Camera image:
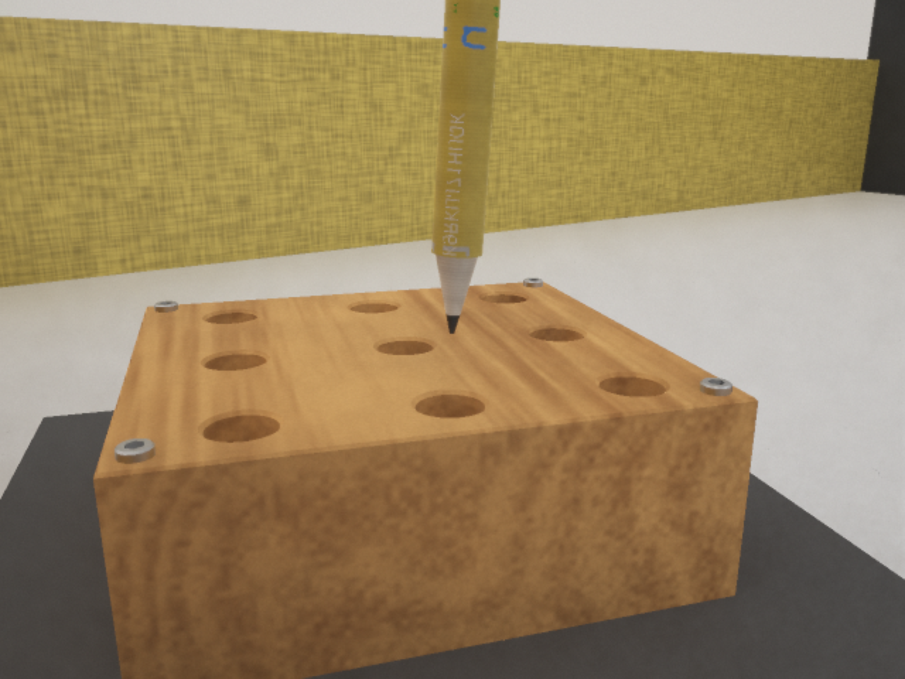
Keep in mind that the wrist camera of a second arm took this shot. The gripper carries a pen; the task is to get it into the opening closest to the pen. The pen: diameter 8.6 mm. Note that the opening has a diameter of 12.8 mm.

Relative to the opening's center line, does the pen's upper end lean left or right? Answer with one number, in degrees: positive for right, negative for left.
+3
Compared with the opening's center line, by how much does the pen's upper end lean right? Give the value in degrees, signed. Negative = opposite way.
+3
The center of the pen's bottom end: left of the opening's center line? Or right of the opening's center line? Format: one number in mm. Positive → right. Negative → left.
+0.3
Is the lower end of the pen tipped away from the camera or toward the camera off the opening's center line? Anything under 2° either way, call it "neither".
neither
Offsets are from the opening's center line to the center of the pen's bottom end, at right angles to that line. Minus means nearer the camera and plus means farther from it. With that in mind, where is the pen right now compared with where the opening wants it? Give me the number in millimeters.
-3.1 mm
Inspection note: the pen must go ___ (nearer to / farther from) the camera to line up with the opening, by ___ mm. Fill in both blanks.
Farther from, 3.1 mm
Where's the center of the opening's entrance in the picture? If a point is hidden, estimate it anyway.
(450, 403)
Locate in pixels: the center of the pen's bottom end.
(451, 333)
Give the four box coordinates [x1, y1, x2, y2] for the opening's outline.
[415, 390, 485, 416]
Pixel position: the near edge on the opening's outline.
(450, 416)
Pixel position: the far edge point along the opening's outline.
(450, 390)
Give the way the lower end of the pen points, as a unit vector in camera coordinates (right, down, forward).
[-0.06, 0.96, 0.28]
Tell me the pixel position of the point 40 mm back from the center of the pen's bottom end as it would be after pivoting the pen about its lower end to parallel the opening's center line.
(451, 91)
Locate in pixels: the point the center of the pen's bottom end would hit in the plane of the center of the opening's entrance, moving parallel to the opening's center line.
(451, 409)
